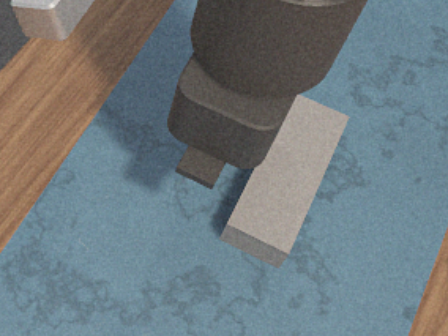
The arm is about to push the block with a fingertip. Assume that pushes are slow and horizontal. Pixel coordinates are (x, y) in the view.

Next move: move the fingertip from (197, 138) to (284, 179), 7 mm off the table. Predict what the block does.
It slides along with almost no turn.
